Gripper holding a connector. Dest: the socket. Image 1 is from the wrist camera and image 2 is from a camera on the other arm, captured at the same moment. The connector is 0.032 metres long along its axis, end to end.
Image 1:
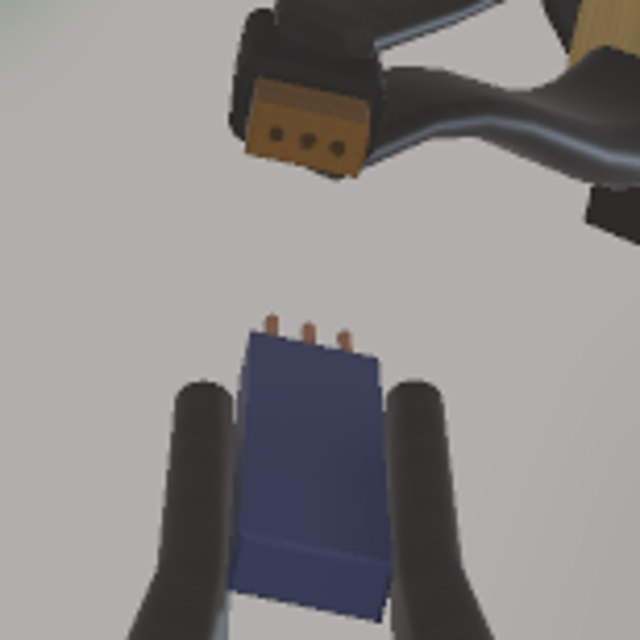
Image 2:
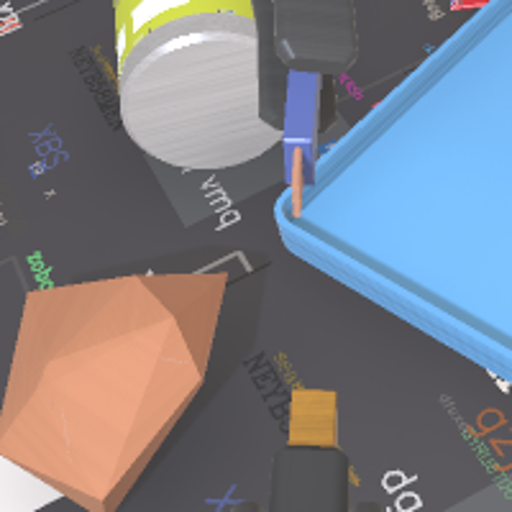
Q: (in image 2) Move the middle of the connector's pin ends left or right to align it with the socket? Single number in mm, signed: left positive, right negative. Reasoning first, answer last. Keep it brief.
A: Tip at [295, 201], socket at [315, 411]
Gap along the axis ≈ 27.6 mm
Pushed straight in, it lands at [280, 406]
Its miss has a component of 35.2 px left
Scale that way ≈ 9.55 px/mm
Offset = 35.2 / 9.55 = 3.7 mm
=> -3.7

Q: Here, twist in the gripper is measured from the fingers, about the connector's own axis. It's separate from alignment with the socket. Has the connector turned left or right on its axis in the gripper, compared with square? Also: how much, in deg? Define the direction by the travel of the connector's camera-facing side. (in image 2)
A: Left, 13°

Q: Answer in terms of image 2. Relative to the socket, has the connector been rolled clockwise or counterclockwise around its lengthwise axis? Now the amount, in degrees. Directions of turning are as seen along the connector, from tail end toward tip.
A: 0°
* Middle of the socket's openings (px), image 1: [307, 141]
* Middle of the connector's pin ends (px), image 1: [308, 329]
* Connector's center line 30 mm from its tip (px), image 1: [310, 562]
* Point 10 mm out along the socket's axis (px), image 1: [307, 185]
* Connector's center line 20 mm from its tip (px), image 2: [305, 81]
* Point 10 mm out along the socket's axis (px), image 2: [320, 330]
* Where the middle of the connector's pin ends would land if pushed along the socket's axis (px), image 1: [307, 185]
